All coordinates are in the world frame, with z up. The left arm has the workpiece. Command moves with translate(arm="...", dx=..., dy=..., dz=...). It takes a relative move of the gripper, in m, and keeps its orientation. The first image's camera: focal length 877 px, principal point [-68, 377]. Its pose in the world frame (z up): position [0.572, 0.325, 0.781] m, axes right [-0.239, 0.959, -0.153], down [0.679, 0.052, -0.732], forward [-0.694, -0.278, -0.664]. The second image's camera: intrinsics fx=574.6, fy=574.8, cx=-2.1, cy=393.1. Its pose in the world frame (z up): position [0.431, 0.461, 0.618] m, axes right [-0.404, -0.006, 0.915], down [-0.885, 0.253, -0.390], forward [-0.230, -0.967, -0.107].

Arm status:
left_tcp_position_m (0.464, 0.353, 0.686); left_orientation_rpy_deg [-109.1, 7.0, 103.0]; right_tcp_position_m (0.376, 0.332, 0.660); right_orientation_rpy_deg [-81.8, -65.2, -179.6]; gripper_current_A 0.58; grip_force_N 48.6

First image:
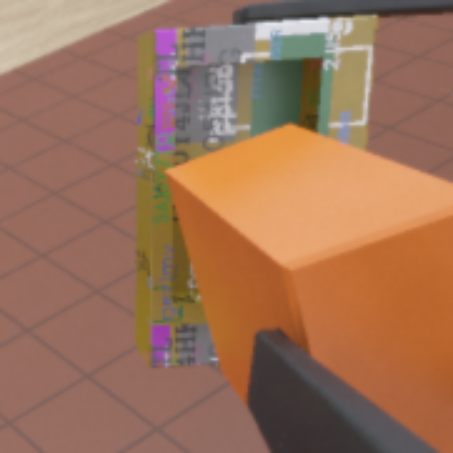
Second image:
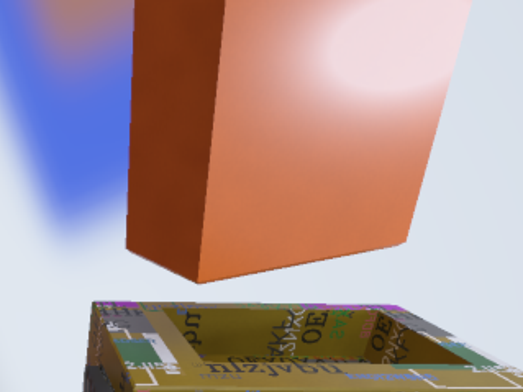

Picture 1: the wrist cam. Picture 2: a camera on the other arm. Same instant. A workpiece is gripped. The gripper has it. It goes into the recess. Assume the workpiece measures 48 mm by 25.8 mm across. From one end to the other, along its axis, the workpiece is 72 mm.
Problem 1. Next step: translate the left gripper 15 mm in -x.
translate(arm="left", dx=-0.015, dy=0.000, dz=0.000)
